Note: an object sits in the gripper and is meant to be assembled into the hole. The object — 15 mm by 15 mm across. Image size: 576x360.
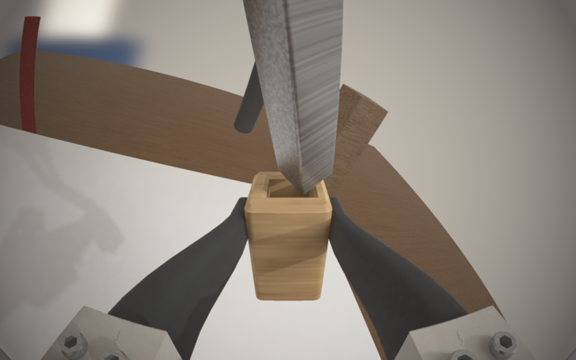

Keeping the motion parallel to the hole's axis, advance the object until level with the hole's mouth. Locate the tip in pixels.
[304, 183]

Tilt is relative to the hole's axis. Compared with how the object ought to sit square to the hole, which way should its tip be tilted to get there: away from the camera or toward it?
Toward it

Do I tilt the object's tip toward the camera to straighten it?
Yes.

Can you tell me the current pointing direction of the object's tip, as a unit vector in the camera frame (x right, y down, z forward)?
[0.09, 0.54, 0.84]

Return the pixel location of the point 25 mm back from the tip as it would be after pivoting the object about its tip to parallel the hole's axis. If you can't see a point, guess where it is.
[306, 102]

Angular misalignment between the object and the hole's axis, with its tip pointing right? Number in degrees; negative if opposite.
4

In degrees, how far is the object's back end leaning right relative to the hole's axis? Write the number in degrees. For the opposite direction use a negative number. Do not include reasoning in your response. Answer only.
-4

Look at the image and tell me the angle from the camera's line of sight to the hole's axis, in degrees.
64

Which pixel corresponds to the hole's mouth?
[289, 185]

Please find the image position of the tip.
[305, 170]

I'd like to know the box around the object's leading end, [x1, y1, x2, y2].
[277, 148, 333, 195]

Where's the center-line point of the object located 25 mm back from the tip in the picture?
[302, 121]
